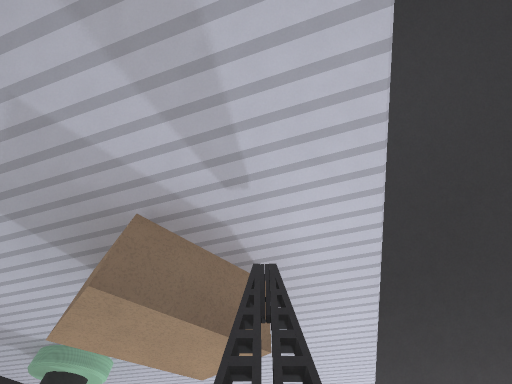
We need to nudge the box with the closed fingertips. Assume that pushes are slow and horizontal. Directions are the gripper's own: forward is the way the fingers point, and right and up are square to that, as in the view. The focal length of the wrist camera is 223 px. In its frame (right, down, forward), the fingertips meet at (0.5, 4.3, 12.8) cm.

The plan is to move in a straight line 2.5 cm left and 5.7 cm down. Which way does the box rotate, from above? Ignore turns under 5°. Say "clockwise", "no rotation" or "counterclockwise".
clockwise

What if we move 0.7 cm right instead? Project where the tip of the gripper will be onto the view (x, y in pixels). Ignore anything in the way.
(277, 267)

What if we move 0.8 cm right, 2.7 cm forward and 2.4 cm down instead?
(275, 255)

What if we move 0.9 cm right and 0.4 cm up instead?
(280, 263)

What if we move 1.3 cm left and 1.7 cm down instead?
(244, 284)
